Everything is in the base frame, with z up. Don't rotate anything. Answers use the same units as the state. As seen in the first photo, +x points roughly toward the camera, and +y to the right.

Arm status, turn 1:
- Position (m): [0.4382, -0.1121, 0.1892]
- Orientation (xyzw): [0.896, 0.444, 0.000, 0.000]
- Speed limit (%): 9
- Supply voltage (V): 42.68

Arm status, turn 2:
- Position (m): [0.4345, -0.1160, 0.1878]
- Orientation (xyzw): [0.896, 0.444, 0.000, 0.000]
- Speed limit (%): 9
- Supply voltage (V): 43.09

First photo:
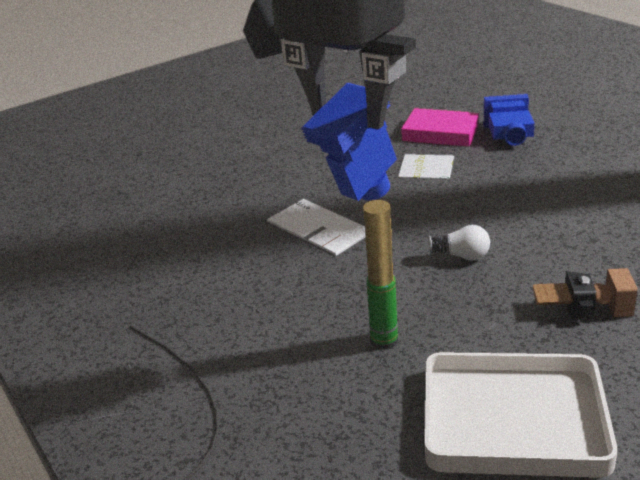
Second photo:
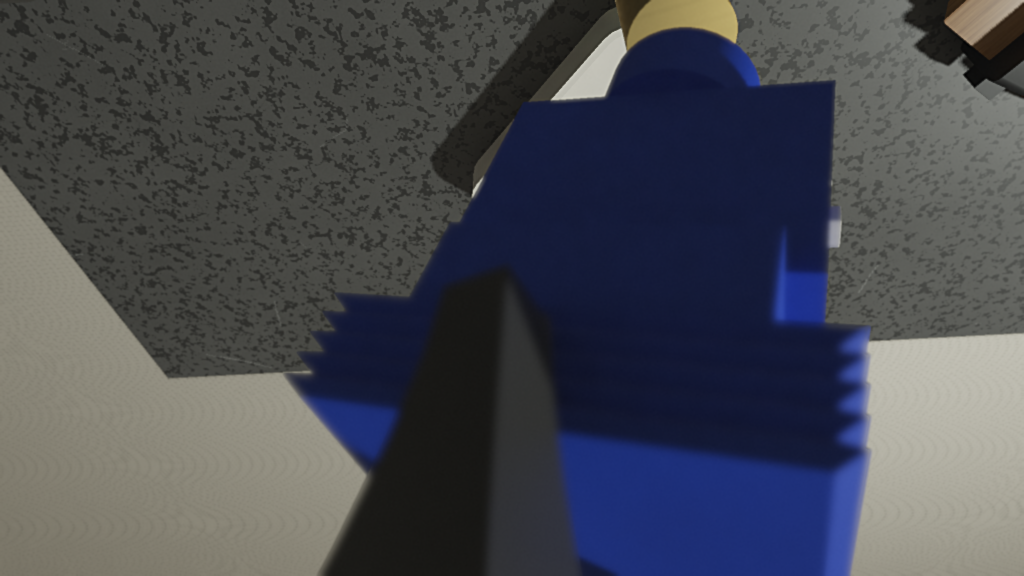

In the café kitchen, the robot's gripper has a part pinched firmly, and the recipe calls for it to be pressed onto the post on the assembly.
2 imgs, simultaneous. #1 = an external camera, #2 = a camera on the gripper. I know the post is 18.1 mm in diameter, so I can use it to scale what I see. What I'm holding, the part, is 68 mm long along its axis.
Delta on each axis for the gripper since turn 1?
[-0.0037, -0.0039, -0.0014]

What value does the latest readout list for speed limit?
9%
